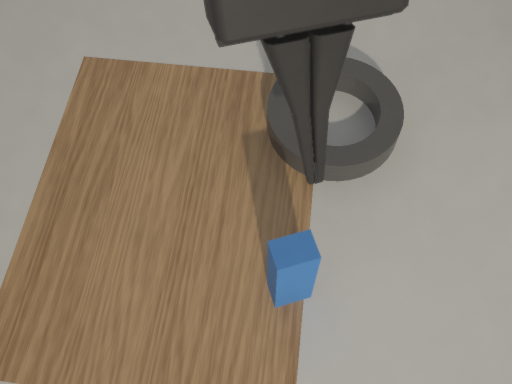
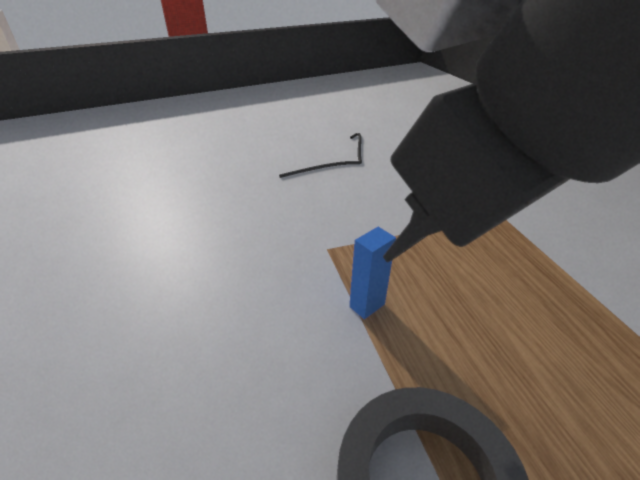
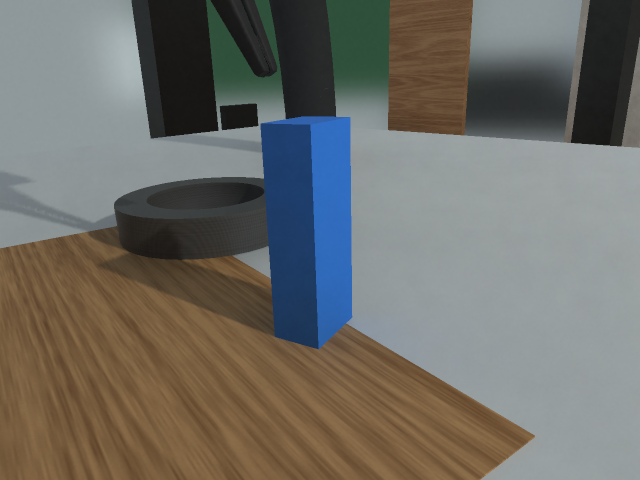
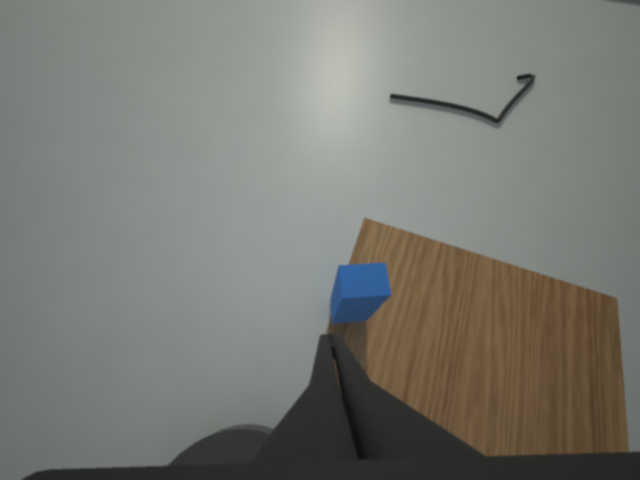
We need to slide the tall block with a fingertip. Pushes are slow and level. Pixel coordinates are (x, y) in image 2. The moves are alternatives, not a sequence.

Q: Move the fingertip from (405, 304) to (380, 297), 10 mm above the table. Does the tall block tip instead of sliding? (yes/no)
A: no

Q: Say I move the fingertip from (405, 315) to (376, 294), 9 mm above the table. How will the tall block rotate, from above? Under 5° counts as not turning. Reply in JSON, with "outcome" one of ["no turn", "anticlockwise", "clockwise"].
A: {"outcome": "anticlockwise"}

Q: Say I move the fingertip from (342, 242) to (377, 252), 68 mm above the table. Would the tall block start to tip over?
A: Yes

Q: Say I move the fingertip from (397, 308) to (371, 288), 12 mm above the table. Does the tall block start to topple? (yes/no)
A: no

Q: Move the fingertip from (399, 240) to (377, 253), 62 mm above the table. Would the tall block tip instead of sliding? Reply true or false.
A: true
